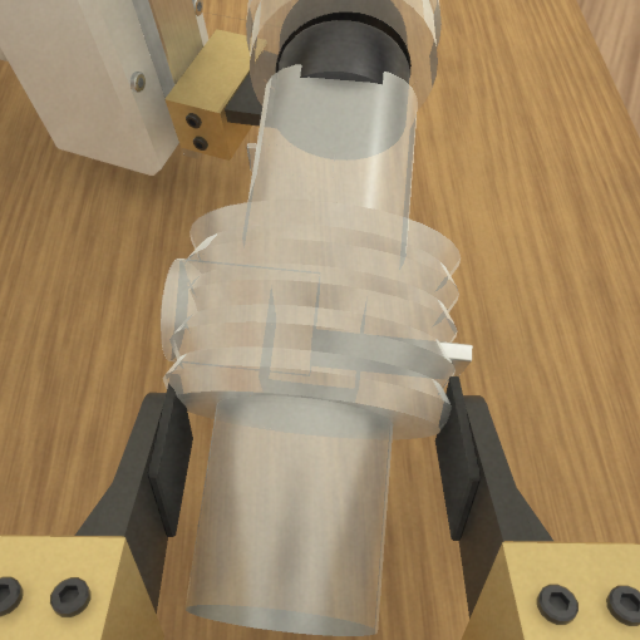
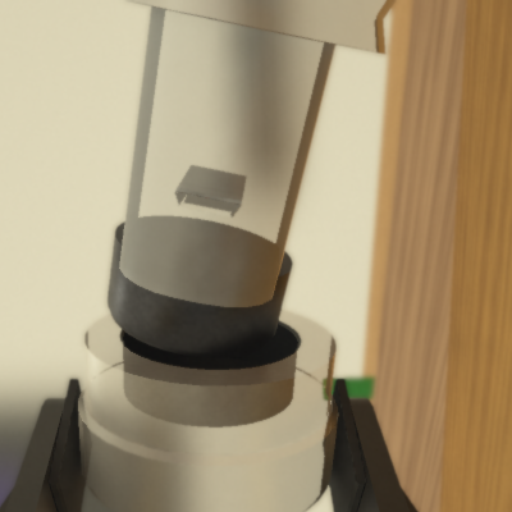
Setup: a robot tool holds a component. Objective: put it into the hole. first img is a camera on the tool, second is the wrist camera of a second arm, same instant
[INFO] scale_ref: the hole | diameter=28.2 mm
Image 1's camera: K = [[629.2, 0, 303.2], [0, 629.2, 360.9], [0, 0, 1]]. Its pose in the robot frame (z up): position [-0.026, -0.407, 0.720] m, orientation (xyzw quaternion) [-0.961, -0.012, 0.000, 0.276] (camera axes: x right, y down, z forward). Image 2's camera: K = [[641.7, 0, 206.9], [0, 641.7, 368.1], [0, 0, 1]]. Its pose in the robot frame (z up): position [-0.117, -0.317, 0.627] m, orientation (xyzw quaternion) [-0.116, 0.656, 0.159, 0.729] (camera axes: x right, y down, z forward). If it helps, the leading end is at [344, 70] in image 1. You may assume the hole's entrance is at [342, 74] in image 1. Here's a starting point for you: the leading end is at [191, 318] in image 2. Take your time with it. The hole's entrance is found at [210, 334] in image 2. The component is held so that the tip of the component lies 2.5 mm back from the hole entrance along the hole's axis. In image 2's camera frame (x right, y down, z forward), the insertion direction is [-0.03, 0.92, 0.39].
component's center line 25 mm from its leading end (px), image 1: [332, 174]
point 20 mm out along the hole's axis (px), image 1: [343, 144]
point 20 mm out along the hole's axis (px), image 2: [214, 208]
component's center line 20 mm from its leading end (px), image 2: [214, 194]
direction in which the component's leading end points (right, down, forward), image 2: [-0.18, 0.86, 0.47]
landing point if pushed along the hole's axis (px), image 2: [191, 333]
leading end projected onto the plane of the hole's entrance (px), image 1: [344, 62]

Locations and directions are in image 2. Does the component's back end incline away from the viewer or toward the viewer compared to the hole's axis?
toward

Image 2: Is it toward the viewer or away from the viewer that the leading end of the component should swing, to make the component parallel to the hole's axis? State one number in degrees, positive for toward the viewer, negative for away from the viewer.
6

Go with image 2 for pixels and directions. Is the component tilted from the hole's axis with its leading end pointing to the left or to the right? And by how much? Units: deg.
9° left

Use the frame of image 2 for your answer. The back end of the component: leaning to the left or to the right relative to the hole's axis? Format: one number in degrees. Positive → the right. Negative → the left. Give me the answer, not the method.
9

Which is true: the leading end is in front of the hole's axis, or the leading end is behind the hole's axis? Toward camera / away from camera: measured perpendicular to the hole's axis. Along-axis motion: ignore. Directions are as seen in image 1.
in front

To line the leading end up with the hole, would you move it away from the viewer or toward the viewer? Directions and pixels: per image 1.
away
